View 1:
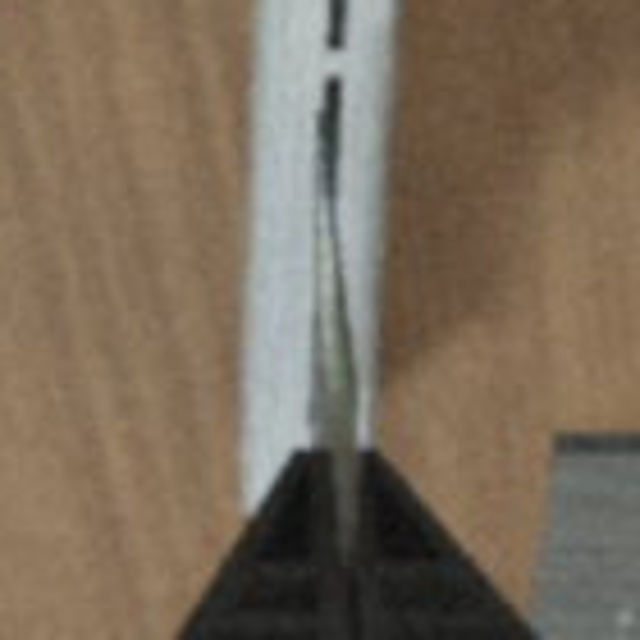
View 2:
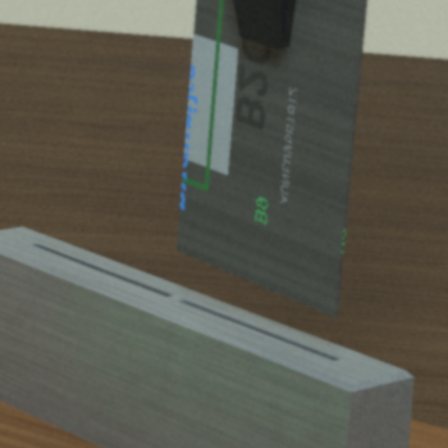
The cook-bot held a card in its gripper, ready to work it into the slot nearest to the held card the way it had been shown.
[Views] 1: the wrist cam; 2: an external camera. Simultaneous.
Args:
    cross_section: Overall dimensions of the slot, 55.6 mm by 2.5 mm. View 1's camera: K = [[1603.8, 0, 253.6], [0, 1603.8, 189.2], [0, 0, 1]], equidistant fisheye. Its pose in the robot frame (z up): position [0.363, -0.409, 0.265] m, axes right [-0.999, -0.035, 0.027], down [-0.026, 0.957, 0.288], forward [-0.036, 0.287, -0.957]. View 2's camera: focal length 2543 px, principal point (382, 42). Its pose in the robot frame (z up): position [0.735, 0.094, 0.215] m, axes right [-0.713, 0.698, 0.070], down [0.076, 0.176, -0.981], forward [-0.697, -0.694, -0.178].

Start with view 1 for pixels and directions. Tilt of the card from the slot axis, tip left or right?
Right

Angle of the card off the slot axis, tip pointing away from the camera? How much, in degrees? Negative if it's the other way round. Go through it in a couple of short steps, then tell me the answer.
Tip at (315, 290)
30 mm back along its center line: (323, 386)
If it were straight, that would be at (330, 373)
The difference has a component of 11.1 px away from the camera
At about 7.31 px/mm, that's 11.1 / 7.31 = 1.5 mm
Its back end leans asin(1.5 / 30) = 3° that way, so its tip points towards the camera
=> -3

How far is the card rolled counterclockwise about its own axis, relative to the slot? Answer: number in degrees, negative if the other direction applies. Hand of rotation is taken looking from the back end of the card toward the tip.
2

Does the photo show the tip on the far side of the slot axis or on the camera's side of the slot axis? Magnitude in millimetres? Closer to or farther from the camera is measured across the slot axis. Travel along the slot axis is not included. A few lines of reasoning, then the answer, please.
View 1: tip at (315, 290), slot at (325, 259)
View 2: tip at (254, 283), slot at (256, 328)
Let g be the gap along the axis, d the offset away from view 1's camera, and s the offset to the right in view 1
s ≈ -2.3 mm
In view 1 it looks 4.0 mm out along the axis: 0.34 g + 0.94 d + 0.01 s = 4.0
In view 2 it looks 10.5 mm out along the axis: 0.96 g - 0.16 d + 0.24 s = 10.5
Solving: g = 11.5 mm, d = 0.1 mm
=> Far side, 0.1 mm
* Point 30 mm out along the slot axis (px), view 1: (341, 334)
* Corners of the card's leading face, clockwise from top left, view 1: (314, 118), (321, 118), (315, 447), (309, 447)
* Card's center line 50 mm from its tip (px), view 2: (272, 78)
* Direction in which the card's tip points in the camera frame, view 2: [-0.09, 0.97, 0.24]
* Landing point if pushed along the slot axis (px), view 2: (251, 330)
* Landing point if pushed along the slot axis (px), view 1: (310, 263)
